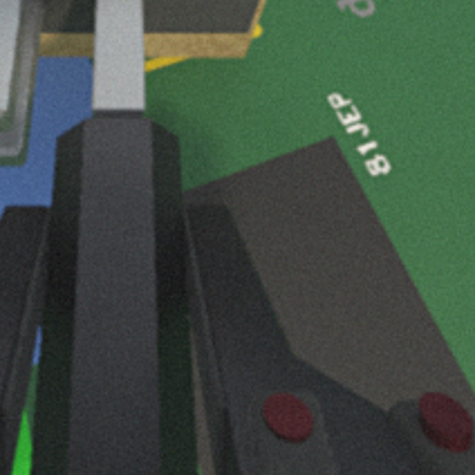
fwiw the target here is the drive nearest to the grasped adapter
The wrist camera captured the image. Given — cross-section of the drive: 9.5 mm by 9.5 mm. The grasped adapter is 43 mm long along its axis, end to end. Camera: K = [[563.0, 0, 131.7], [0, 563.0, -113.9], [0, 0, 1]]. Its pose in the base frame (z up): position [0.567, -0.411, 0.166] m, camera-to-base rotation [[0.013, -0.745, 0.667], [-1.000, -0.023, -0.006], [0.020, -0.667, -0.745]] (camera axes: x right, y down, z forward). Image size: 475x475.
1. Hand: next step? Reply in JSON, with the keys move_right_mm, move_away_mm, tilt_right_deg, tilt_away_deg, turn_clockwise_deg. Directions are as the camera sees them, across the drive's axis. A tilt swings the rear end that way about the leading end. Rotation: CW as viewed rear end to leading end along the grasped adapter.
{"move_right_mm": 0.1, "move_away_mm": -0.1, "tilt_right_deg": 0, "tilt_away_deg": 0, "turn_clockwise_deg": 0}
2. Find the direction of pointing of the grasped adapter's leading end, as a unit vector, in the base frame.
[1.00, 0.02, 0.00]
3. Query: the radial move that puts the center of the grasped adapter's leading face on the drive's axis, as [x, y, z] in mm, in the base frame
[0.0, -0.1, 0.1]
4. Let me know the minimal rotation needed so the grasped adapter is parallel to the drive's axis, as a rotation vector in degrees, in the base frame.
[0, 0, 0]
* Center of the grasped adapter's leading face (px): (117, 136)
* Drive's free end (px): (118, 124)
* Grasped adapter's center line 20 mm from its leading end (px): (116, 270)
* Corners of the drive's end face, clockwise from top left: (96, 117), (141, 116), (139, 132), (97, 132)
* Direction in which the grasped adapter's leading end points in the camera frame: [-0.01, -0.75, 0.66]
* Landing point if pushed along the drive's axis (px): (118, 125)
